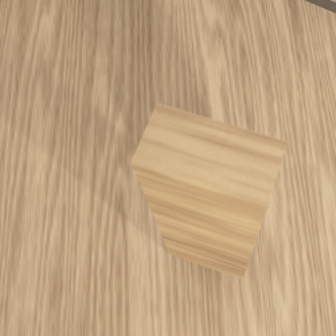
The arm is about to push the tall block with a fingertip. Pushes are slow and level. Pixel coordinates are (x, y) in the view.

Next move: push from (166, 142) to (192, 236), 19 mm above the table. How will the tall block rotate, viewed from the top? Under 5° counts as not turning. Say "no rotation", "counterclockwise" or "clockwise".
counterclockwise
